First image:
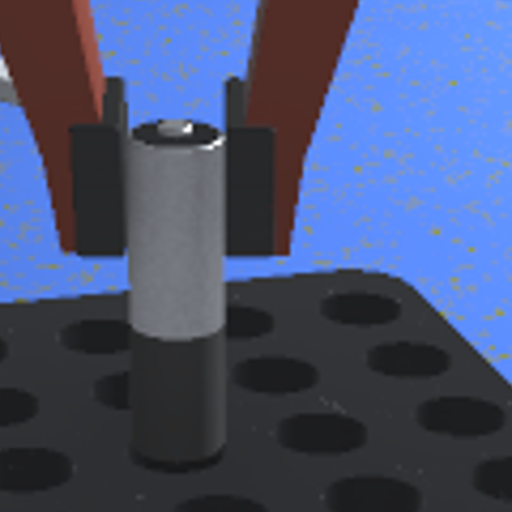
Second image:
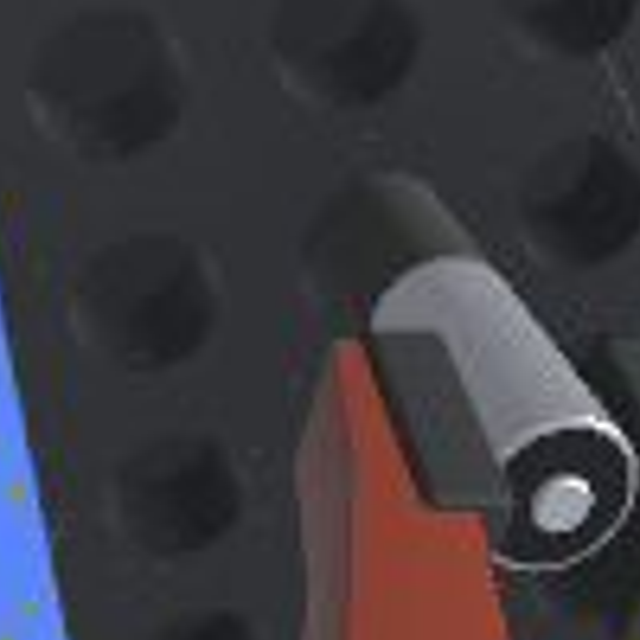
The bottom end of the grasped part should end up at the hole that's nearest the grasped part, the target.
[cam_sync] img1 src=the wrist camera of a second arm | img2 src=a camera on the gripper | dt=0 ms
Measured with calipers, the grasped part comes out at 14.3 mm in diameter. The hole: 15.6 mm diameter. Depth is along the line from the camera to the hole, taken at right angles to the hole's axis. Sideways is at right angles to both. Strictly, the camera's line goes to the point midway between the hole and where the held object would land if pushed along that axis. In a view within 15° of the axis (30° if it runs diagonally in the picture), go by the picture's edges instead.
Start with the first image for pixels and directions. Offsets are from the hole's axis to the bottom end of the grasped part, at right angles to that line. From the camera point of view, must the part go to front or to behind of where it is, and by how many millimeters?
To front, 2.1 mm
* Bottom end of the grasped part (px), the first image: (177, 444)
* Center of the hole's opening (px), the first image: (175, 451)
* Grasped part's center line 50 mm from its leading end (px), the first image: (175, 132)
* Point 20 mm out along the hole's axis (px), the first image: (175, 331)
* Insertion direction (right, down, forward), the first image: [-0.02, 0.86, 0.51]
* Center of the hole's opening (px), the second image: (371, 252)
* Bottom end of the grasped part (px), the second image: (377, 234)
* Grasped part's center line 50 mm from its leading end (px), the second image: (557, 499)
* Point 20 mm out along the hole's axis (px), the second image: (432, 344)
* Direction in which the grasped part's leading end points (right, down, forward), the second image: [-0.05, -0.40, 0.92]
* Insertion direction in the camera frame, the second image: [-0.05, -0.40, 0.92]
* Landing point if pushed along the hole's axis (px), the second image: (376, 234)
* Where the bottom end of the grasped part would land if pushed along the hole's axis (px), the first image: (177, 445)
